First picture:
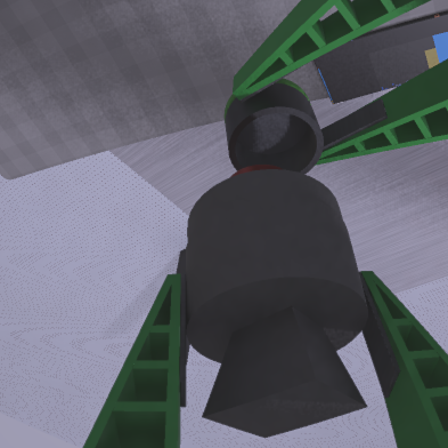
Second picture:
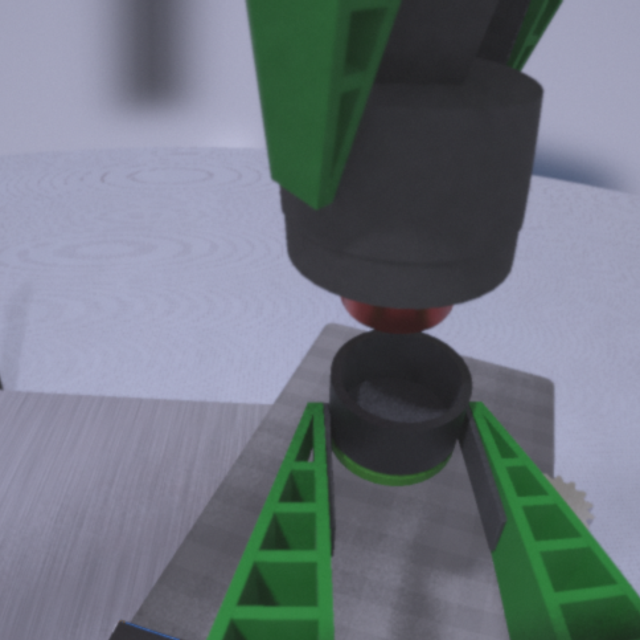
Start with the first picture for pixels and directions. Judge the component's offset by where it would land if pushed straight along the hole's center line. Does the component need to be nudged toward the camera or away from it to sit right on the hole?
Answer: Toward it
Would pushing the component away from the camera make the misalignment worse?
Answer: Yes
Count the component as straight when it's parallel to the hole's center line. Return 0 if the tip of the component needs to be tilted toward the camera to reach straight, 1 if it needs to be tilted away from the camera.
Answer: 1
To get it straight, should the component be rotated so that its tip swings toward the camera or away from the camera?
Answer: Away from the camera
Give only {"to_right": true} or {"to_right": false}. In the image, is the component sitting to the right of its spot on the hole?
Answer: {"to_right": false}
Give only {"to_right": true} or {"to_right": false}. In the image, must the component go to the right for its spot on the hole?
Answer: {"to_right": true}
